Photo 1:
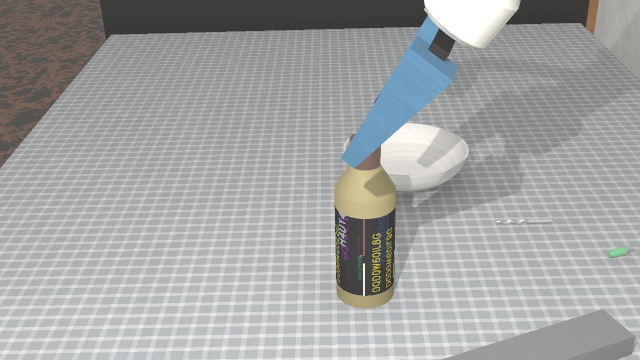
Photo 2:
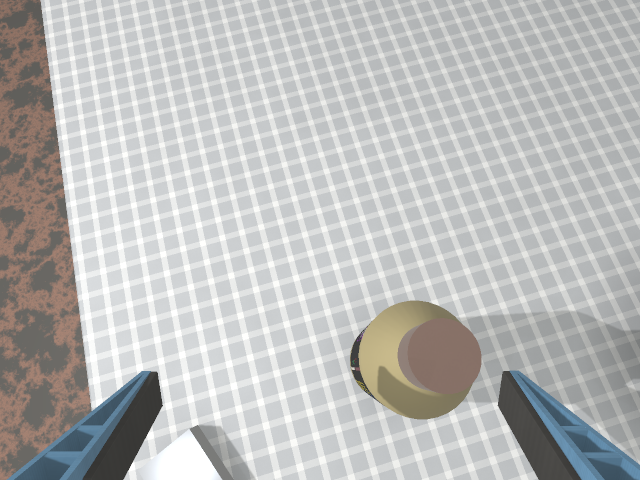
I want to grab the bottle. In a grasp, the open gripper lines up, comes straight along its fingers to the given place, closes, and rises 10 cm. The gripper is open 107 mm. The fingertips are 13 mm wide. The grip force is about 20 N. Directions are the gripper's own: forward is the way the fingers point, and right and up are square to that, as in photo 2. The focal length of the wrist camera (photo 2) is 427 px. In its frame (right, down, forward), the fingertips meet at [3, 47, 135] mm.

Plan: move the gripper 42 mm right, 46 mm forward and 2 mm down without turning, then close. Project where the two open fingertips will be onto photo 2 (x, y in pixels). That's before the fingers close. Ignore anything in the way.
[300, 321] and [556, 320]

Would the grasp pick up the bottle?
Yes.

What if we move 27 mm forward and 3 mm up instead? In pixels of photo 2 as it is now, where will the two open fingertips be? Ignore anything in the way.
[186, 334] and [472, 333]

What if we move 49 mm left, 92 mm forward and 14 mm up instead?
[128, 250] and [337, 249]

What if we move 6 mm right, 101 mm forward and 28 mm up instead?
[235, 217] and [442, 215]

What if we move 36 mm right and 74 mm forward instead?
[291, 288] and [515, 287]
